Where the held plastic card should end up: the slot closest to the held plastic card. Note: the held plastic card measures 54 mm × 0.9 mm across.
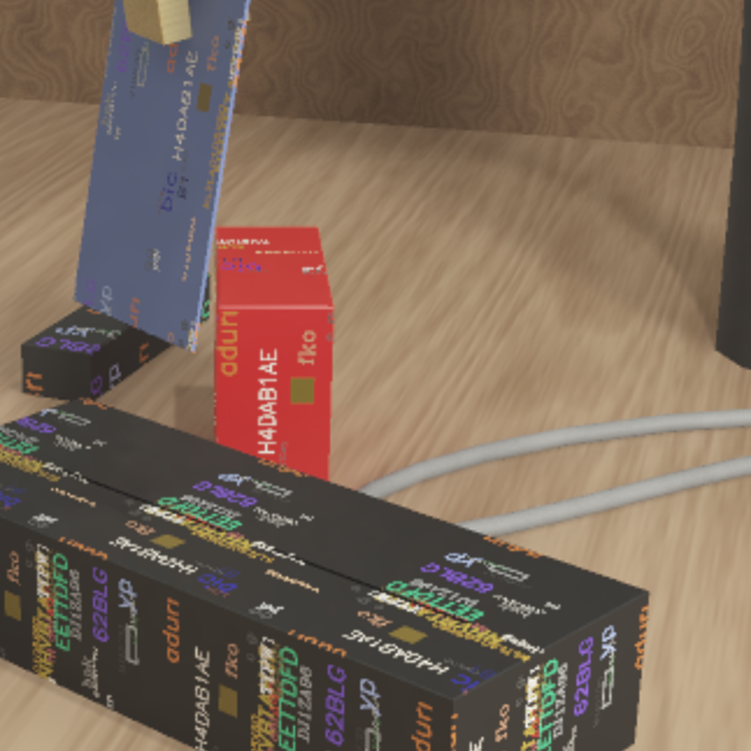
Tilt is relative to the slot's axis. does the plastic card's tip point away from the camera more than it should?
no

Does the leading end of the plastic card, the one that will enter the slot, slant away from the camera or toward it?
toward

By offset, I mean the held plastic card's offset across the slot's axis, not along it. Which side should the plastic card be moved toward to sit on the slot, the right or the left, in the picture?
right

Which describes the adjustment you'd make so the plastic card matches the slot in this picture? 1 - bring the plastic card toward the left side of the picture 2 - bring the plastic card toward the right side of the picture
2

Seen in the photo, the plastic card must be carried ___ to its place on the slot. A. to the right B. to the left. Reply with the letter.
A

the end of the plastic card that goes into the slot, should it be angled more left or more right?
right

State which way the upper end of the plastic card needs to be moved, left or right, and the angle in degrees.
Left, 8.8 degrees
